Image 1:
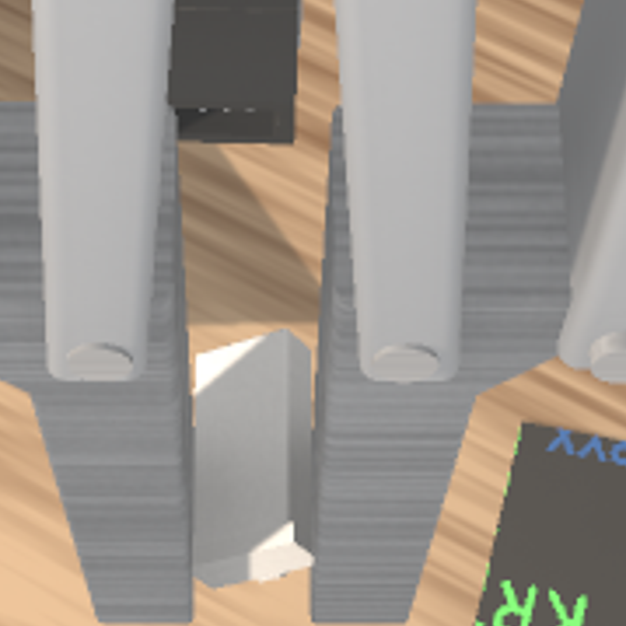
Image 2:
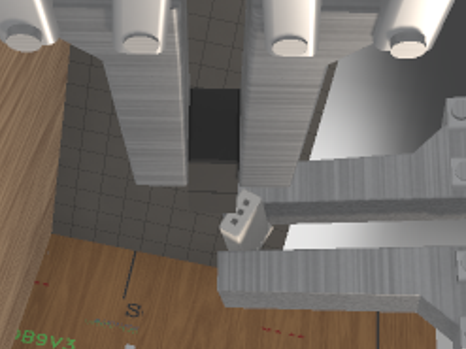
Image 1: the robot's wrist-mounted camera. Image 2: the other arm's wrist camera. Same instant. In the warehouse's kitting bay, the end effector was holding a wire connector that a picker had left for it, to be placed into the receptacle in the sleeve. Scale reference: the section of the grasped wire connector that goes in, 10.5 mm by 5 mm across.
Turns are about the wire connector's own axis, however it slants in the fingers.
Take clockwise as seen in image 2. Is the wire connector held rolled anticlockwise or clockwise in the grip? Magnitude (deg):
31 degrees clockwise
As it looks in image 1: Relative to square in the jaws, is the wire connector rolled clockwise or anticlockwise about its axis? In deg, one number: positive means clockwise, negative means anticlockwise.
-31
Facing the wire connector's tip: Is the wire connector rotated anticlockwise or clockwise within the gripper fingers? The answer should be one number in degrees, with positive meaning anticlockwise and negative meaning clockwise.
-31
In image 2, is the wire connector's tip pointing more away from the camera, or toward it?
toward
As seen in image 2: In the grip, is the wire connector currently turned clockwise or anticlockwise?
clockwise
